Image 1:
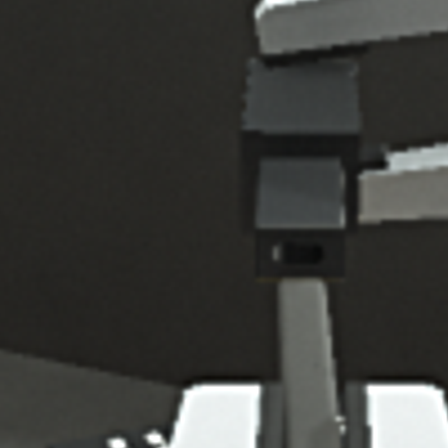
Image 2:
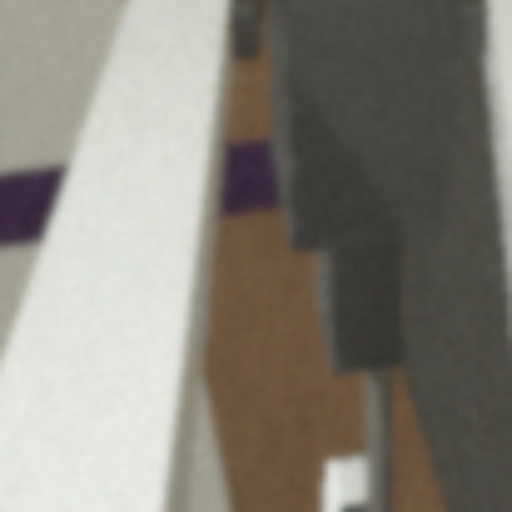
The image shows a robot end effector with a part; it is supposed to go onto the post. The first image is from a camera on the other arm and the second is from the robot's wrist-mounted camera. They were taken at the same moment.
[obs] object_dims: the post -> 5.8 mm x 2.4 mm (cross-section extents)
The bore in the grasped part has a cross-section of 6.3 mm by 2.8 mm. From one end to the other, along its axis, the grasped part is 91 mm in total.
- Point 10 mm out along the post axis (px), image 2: (377,293)
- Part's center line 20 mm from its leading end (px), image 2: (357,184)
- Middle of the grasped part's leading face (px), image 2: (358,331)

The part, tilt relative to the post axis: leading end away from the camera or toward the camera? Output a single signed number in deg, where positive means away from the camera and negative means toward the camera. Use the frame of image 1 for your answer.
-0.2
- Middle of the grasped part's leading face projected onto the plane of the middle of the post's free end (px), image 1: (301,273)
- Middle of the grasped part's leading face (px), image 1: (299,253)
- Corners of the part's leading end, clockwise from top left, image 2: (315,295), (384,286), (404,368), (331,378)

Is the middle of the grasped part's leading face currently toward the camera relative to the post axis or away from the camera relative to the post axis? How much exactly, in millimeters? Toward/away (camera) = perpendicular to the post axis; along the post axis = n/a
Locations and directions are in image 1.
2 mm toward
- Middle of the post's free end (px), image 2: (378,365)
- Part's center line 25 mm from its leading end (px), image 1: (300,170)
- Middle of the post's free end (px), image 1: (301,288)
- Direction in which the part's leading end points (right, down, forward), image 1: [0.01, 0.44, -0.90]

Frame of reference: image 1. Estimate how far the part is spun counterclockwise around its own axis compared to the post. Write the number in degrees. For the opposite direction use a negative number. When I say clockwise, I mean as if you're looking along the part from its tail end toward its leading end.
0.6
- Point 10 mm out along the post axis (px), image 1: (298,250)

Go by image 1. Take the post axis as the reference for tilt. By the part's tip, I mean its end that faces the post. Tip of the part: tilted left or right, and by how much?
Left by 2.2°

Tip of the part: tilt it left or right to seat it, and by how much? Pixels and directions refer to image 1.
Right by 2.2°

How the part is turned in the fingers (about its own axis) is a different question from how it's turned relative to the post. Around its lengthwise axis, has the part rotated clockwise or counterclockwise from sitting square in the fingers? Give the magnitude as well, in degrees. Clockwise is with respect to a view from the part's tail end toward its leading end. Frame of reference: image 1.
9.5 deg counterclockwise
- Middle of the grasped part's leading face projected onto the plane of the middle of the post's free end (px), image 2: (359,367)

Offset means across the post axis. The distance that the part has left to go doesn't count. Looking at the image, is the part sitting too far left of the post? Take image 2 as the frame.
Yes

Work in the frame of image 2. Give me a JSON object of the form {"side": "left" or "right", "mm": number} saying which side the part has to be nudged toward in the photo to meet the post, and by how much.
{"side": "right", "mm": 2}
